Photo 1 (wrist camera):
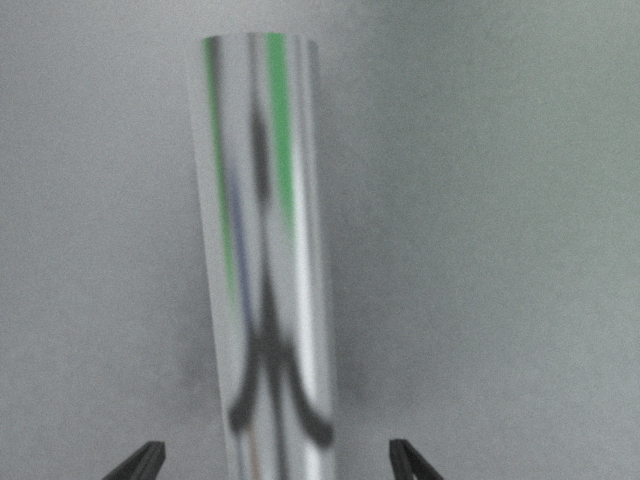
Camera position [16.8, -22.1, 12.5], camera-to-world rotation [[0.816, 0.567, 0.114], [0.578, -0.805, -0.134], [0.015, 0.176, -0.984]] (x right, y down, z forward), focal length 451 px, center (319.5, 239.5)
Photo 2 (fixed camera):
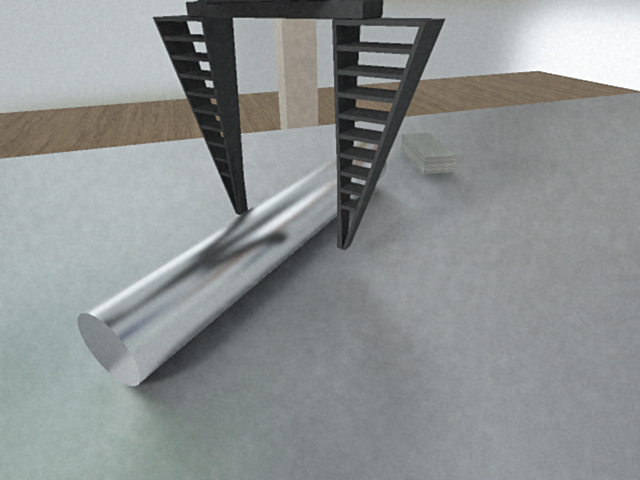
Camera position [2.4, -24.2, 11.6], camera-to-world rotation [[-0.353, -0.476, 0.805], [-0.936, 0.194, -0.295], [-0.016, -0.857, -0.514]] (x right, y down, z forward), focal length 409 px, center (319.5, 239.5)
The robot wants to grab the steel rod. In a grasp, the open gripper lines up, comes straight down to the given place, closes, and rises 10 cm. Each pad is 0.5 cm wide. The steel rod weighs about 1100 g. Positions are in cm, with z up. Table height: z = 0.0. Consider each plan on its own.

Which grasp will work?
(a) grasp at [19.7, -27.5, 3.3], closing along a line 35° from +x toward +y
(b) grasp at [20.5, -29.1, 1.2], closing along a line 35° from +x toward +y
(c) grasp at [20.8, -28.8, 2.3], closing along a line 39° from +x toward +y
(b)
